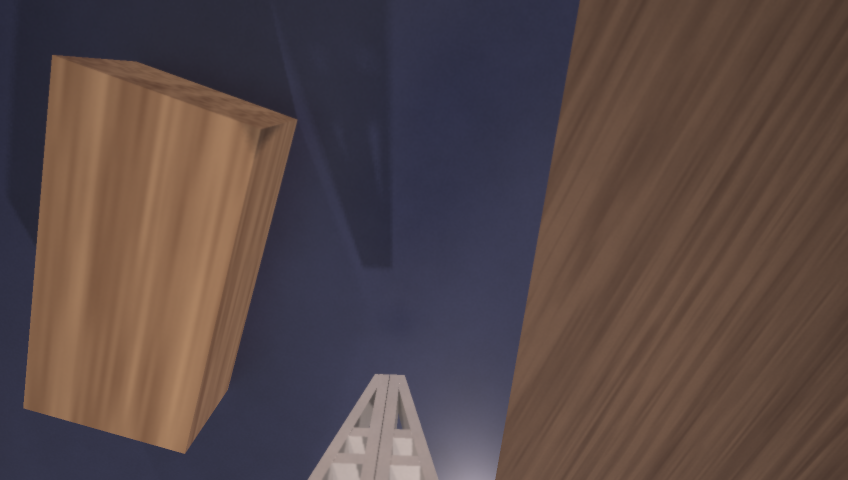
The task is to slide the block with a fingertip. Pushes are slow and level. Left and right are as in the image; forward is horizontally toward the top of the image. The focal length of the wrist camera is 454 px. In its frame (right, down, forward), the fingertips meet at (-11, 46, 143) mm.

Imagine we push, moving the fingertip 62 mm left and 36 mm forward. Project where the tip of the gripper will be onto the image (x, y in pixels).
(174, 280)

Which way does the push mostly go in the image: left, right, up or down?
left

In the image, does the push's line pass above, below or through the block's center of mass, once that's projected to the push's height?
Through it

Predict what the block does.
It slides along with almost no turn.
